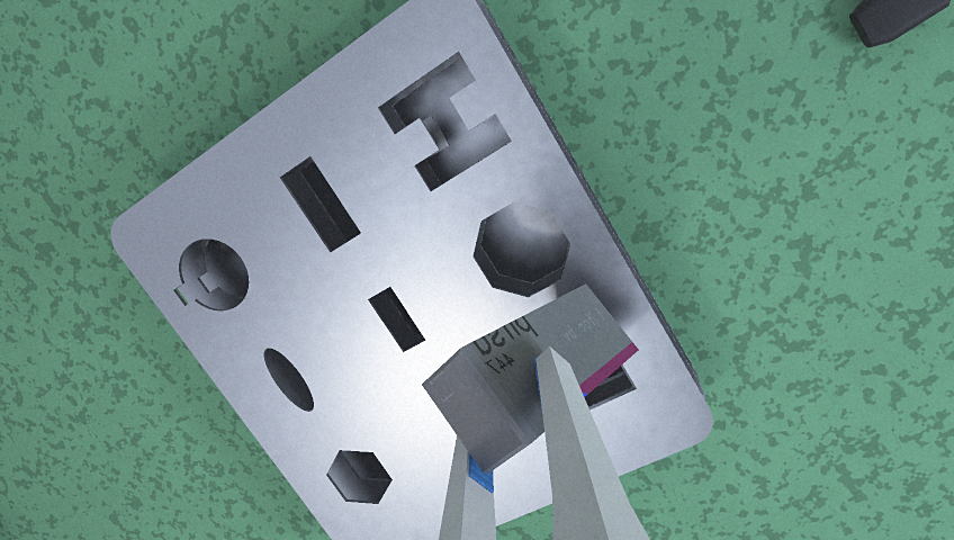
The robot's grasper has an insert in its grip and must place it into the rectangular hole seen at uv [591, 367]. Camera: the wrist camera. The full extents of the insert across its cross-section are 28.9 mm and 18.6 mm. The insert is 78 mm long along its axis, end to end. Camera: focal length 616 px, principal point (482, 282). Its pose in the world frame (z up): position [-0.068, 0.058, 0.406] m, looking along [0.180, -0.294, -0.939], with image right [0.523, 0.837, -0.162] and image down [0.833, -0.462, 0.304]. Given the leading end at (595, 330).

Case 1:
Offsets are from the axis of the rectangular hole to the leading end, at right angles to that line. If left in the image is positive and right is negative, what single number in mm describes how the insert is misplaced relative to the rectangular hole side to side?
-1 mm

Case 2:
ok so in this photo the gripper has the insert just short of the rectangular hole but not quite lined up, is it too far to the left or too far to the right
too far to the right

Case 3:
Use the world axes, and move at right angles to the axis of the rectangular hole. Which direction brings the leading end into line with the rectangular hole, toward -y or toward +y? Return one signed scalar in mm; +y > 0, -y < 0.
-11

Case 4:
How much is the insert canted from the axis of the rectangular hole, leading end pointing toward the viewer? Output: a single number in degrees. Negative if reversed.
-5

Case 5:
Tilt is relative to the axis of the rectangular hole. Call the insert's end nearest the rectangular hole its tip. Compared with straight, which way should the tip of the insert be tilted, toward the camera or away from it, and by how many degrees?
Toward the camera, 5°

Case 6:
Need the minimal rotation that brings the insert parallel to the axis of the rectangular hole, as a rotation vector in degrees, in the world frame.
[-19, 15, 0]

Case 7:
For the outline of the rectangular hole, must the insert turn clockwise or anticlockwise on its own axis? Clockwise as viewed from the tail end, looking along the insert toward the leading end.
Clockwise

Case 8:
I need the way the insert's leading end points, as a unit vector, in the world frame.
[0.26, 0.32, -0.91]

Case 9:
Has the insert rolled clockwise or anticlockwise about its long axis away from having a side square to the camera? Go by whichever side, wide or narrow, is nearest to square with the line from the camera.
Anticlockwise

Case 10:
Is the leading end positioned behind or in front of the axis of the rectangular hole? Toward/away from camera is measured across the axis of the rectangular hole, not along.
In front

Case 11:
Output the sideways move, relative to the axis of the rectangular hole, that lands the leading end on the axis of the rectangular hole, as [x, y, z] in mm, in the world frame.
[16.9, -10.6, 0.0]

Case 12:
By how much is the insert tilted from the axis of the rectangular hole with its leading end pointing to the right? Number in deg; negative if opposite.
24

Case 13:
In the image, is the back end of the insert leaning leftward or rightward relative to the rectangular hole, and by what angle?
Leftward, 24°

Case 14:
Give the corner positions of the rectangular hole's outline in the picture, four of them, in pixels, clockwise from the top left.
(549, 346), (595, 323), (633, 387), (588, 408)

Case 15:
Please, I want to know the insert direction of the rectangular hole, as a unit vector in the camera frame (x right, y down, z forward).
[0.16, -0.30, 0.94]

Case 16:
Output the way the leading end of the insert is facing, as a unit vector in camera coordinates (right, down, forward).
[0.55, -0.21, 0.81]

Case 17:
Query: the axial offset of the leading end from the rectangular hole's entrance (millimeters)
12 mm

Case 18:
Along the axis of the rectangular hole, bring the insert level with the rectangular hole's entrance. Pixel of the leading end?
(594, 318)

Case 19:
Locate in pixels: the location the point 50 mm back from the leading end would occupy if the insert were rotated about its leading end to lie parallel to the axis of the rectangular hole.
(596, 397)
